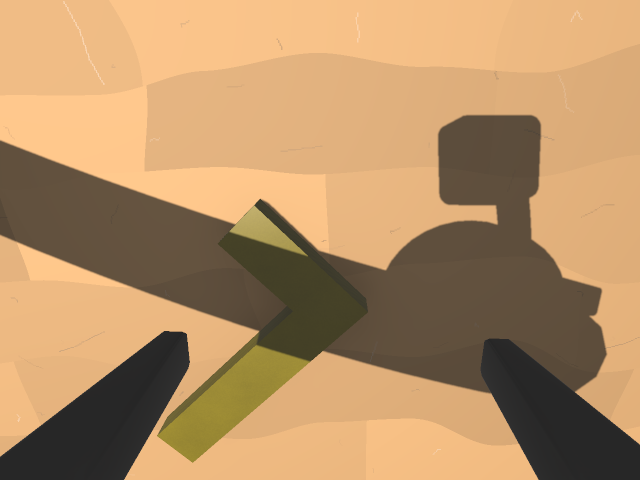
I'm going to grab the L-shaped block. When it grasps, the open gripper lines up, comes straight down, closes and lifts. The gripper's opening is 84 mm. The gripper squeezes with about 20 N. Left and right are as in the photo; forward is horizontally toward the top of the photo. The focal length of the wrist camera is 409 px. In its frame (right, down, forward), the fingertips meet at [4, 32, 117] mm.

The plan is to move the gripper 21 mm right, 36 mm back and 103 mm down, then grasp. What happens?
A finger hits the L-shaped block on the way in.

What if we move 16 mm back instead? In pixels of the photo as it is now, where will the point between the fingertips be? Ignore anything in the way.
[332, 398]

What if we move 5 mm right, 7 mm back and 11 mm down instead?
[348, 352]

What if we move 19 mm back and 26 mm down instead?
[333, 356]

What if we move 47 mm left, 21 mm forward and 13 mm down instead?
[179, 263]
